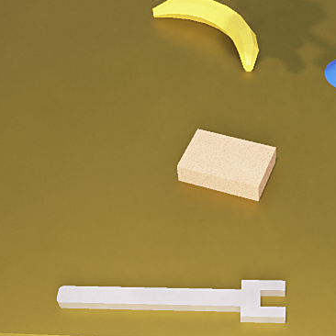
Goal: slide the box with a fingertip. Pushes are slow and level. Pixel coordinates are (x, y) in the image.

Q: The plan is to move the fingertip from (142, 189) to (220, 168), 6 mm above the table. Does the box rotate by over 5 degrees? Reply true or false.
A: true
